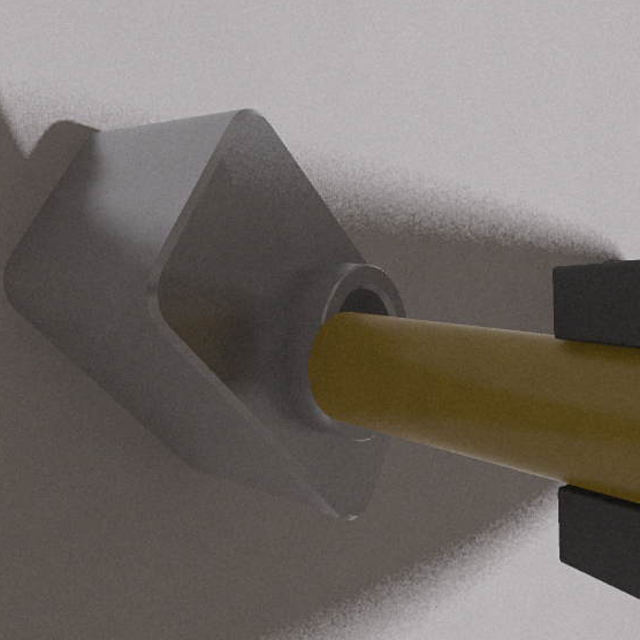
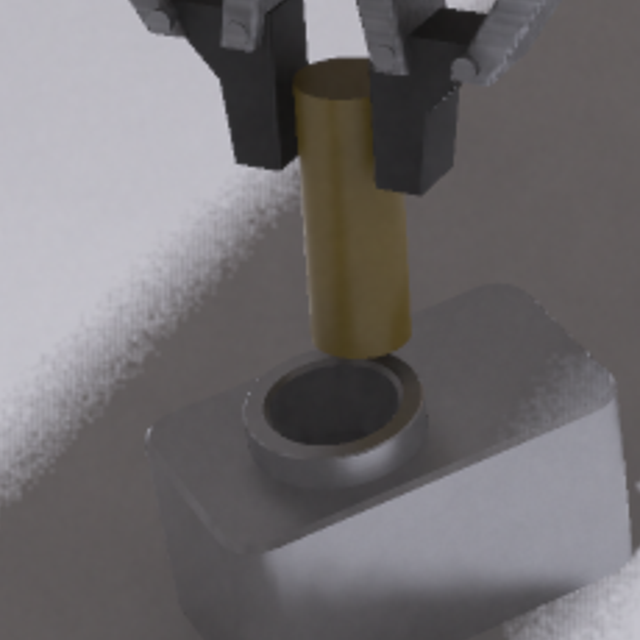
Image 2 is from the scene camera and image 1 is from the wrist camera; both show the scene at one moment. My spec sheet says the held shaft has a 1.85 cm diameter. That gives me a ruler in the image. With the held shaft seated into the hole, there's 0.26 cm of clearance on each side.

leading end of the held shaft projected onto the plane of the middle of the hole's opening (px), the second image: (364, 352)

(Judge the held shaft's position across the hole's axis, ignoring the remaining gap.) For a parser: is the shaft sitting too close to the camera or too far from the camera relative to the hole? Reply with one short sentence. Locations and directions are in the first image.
It is too close to the camera.

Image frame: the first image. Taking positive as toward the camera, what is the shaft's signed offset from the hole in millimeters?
+14 mm
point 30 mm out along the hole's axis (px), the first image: (549, 376)
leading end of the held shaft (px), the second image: (361, 334)
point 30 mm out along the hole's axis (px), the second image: (310, 267)
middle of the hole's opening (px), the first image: (367, 351)

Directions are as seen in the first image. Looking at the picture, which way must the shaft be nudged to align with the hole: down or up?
Up

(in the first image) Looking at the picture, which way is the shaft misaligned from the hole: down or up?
Down
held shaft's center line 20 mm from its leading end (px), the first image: (458, 387)
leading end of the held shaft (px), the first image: (346, 366)
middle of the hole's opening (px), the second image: (333, 400)

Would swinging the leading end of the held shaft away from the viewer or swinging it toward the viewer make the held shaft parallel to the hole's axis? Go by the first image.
toward

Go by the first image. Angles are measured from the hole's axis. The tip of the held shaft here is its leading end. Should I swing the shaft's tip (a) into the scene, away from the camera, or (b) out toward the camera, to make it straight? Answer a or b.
b
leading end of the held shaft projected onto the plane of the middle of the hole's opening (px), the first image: (324, 362)
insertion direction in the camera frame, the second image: [0.10, 0.77, 0.63]
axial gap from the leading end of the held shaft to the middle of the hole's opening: 4 mm

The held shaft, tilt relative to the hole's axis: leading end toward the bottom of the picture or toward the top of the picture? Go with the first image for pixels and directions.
up

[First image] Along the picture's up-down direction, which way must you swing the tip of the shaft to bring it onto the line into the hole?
Downward
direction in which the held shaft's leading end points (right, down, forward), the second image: [0.03, 0.86, 0.51]
